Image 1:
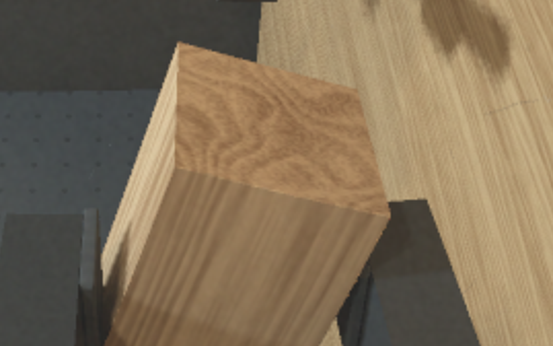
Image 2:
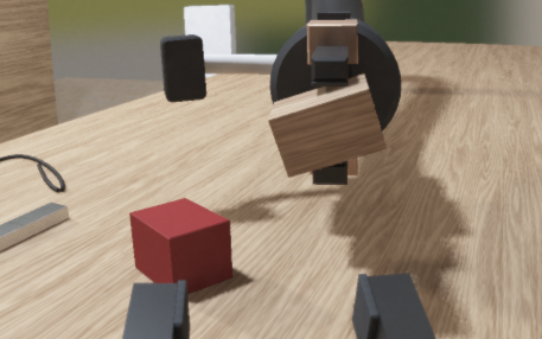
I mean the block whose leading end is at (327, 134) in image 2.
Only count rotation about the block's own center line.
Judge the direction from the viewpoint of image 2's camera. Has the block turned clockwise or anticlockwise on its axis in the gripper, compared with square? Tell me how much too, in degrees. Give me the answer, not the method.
17 degrees anticlockwise
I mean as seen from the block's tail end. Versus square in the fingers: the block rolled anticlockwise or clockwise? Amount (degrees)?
17 degrees clockwise
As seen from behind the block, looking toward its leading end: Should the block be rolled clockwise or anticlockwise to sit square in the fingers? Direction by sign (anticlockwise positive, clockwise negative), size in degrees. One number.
17
